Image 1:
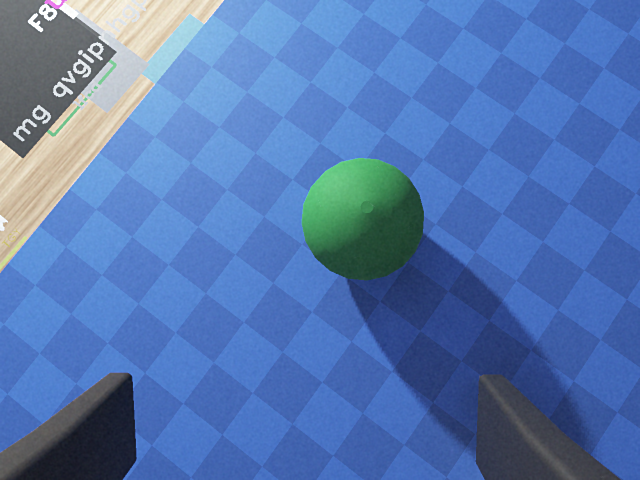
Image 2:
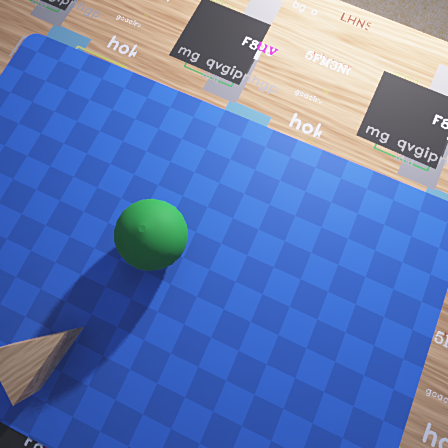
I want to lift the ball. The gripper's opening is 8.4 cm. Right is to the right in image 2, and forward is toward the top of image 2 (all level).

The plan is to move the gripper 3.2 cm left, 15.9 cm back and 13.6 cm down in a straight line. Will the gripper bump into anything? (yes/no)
no
